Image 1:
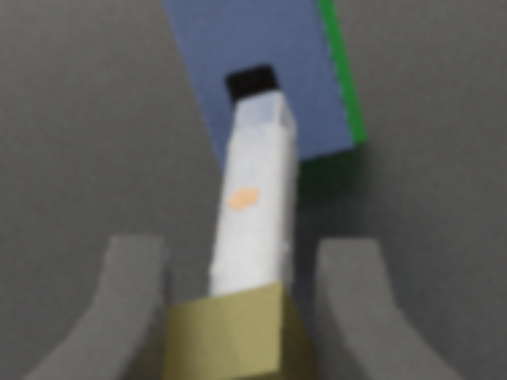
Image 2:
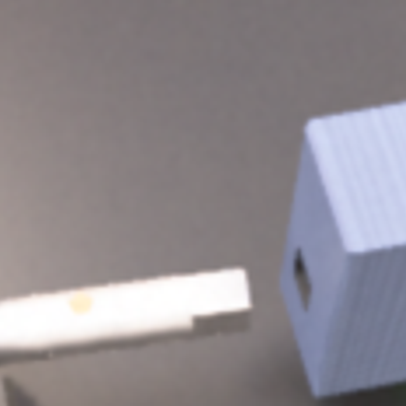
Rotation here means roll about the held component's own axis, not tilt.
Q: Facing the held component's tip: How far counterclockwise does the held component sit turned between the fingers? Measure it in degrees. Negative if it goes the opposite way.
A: -23
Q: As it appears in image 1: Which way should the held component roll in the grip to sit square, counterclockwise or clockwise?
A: Clockwise
